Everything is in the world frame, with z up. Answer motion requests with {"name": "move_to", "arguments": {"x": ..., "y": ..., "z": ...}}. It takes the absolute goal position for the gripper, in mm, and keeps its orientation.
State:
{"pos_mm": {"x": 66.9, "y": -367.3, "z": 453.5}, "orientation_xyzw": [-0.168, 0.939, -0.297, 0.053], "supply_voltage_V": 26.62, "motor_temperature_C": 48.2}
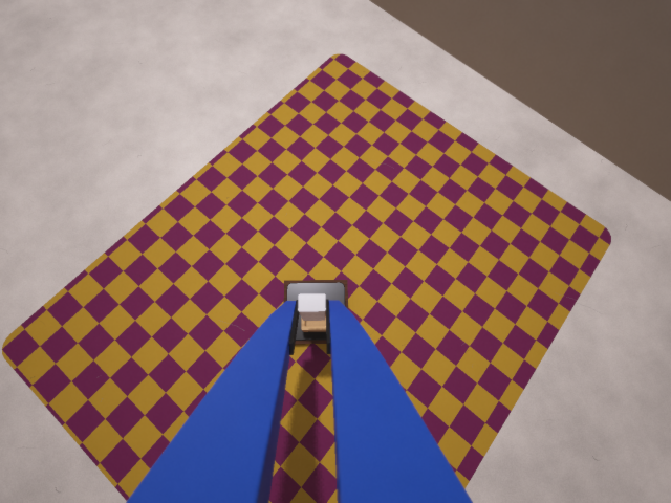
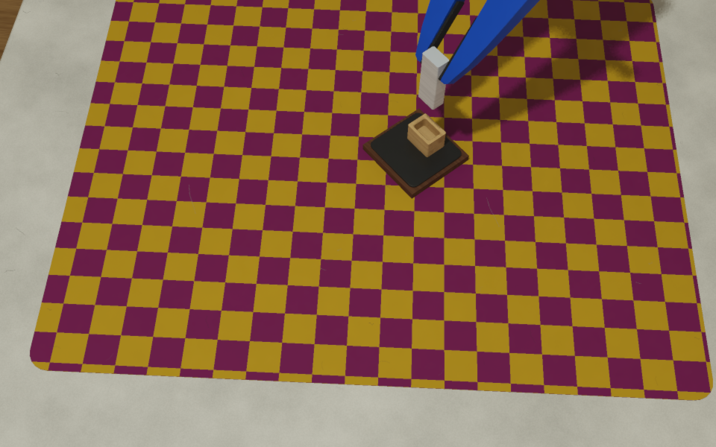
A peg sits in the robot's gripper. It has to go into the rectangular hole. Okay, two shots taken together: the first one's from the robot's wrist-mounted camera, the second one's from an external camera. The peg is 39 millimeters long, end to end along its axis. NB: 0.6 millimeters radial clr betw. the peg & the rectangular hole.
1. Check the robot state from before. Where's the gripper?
{"x": 66.9, "y": -367.3, "z": 453.5}
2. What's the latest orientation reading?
[-0.168, 0.939, -0.297, 0.053]
